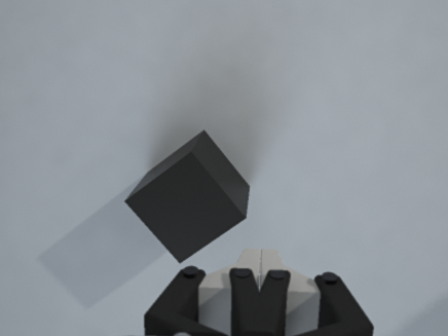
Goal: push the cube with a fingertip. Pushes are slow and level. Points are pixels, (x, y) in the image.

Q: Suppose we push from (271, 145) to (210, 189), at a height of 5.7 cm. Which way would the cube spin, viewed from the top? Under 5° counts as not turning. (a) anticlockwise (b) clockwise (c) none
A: c
